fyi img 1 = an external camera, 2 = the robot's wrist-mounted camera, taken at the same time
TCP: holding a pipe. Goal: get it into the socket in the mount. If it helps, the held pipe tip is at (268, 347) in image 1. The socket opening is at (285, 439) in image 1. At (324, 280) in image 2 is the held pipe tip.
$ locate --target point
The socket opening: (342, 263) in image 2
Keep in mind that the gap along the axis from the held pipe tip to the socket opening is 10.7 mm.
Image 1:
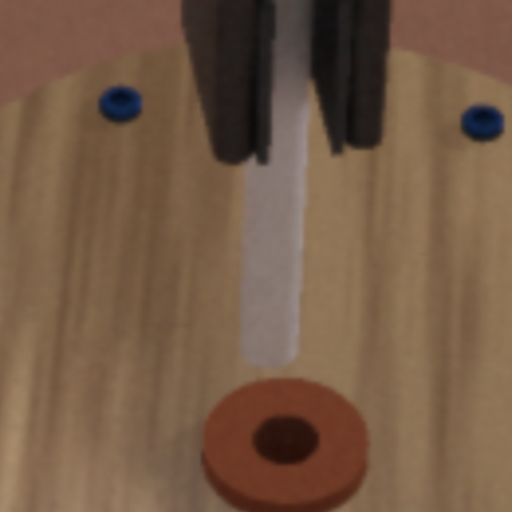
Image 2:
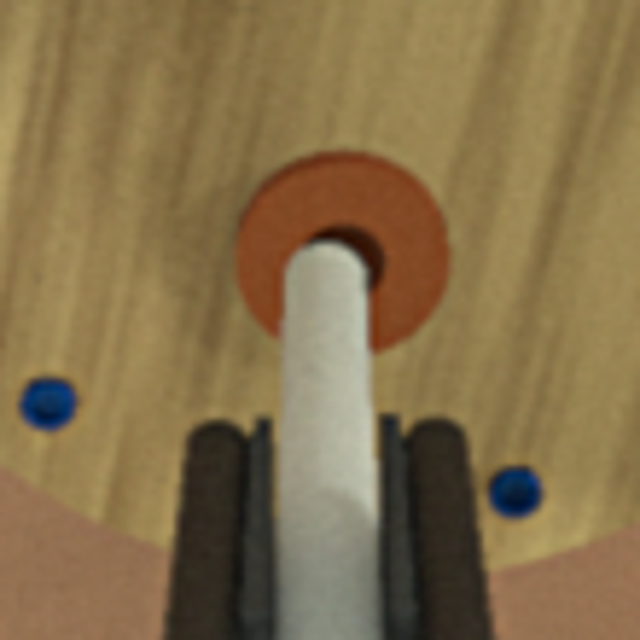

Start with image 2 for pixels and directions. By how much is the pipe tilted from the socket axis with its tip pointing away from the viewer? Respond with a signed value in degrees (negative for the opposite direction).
0

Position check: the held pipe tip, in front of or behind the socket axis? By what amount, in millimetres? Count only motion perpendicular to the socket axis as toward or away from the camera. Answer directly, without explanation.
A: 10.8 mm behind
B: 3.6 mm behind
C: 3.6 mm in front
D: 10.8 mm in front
C

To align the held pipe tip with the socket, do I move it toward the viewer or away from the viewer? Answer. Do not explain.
Away
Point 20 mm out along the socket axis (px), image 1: (291, 308)
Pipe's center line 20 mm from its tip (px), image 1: (273, 210)
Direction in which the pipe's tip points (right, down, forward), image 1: [0.00, 0.59, 0.80]
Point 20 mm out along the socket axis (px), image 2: (346, 379)
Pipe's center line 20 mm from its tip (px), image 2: (326, 407)
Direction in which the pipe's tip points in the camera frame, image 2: [-0.02, -0.38, 0.93]
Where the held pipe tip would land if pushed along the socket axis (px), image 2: (323, 223)
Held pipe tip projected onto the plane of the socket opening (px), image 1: (265, 416)
